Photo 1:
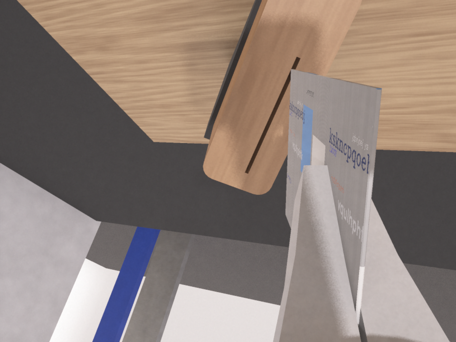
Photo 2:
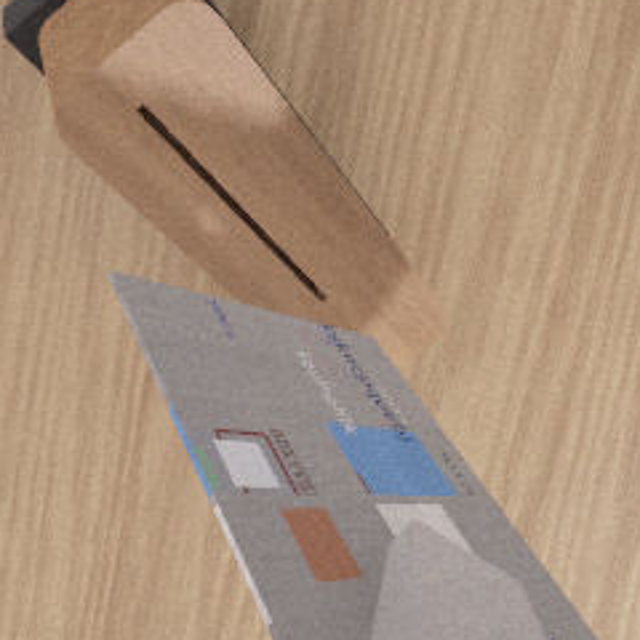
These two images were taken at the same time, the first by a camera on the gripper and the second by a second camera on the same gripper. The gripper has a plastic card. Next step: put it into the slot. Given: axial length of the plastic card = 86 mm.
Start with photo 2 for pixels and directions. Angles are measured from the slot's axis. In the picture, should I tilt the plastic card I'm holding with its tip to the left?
No

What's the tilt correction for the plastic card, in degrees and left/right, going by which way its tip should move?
3° right

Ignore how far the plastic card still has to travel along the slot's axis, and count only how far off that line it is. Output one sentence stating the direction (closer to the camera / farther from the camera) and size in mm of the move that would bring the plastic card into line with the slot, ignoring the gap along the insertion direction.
Move it 2.5 mm closer to the camera.

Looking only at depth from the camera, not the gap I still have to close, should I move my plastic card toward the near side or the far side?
Toward the near side.

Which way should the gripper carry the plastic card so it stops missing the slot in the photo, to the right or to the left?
It should carry it to the right.

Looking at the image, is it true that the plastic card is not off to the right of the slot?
Yes

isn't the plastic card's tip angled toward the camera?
yes

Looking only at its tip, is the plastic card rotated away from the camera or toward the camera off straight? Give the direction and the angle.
Toward the camera, 11°

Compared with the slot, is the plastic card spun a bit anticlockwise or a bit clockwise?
anticlockwise

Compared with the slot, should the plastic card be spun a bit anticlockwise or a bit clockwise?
clockwise
